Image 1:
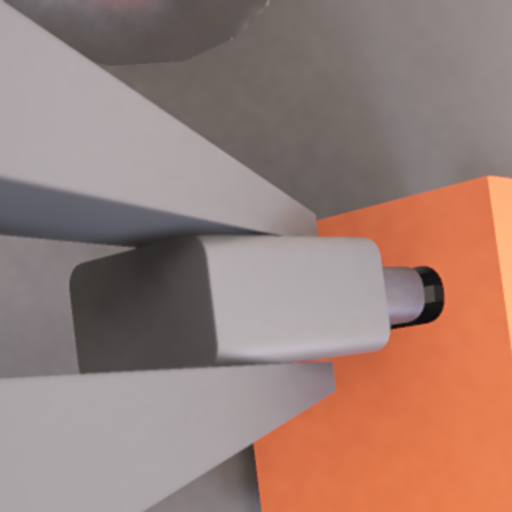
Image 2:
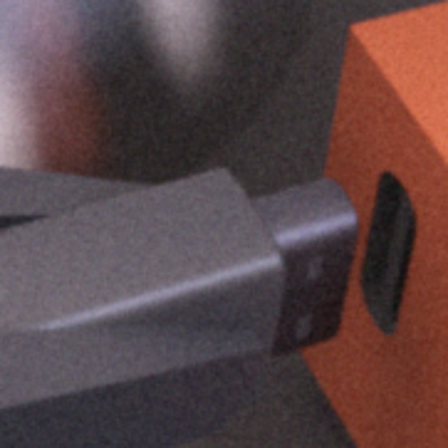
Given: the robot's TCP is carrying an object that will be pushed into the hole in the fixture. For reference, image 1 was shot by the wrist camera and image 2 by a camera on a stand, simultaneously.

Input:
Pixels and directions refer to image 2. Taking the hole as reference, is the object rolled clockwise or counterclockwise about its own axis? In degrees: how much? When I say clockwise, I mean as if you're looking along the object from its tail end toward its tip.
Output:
0°
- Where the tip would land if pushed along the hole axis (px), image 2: (390, 242)
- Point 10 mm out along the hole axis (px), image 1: (328, 304)
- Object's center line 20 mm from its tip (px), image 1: (238, 308)
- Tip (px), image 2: (333, 259)
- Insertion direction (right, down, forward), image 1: [0.63, -0.03, 0.77]

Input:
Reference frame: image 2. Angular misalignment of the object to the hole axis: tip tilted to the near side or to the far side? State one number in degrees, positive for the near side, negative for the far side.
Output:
0

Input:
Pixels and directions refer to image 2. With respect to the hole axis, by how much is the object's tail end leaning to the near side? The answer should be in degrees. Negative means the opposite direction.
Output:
0
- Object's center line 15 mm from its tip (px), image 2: (170, 307)
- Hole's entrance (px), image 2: (387, 254)
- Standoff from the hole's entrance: 0.0054 m

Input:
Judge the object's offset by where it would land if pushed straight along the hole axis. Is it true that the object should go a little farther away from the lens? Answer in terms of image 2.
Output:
Yes

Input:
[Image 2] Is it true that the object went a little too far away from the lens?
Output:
No
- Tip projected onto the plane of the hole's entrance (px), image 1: (393, 300)
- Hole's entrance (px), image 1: (384, 302)
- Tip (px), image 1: (365, 301)

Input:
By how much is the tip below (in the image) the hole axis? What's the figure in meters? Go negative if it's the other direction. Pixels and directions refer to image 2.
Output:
-0.0009

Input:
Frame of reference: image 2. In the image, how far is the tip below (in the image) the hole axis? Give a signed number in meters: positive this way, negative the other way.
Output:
-0.0009
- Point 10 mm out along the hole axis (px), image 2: (281, 285)
